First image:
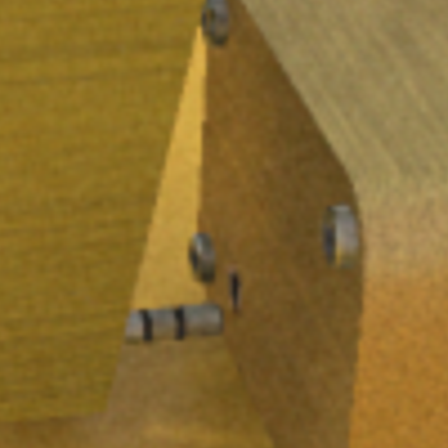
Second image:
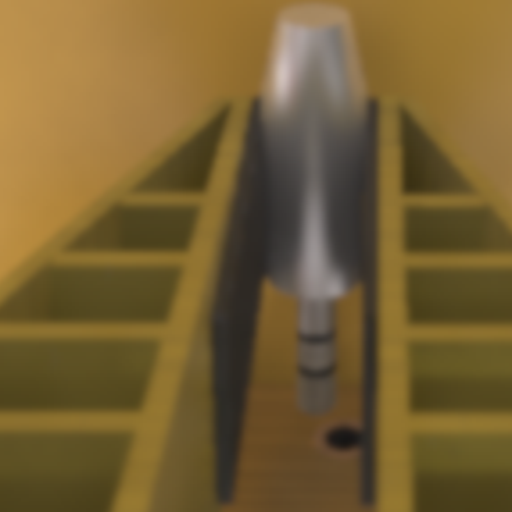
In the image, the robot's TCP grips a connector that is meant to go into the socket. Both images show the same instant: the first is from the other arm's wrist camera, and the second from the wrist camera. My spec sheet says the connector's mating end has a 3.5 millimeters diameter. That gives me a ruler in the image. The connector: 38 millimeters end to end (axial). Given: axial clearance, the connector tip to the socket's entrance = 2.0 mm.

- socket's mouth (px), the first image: [235, 289]

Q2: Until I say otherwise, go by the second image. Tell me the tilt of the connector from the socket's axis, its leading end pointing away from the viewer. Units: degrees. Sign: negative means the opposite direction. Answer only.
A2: -0.8
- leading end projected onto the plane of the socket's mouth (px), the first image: [240, 316]

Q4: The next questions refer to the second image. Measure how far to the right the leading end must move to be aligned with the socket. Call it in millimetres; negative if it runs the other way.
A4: 2
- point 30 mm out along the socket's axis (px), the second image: [344, 138]
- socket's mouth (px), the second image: [344, 438]
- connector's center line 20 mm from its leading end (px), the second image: [315, 210]

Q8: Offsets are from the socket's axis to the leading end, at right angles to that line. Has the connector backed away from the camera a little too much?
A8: Yes
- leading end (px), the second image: [317, 407]

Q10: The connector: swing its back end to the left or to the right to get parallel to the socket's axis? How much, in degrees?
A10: 0.0 degrees
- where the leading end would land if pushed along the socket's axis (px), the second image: [317, 426]
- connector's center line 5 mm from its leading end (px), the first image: [174, 323]
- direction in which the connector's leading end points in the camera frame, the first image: [0.98, -0.11, 0.14]
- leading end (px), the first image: [221, 318]
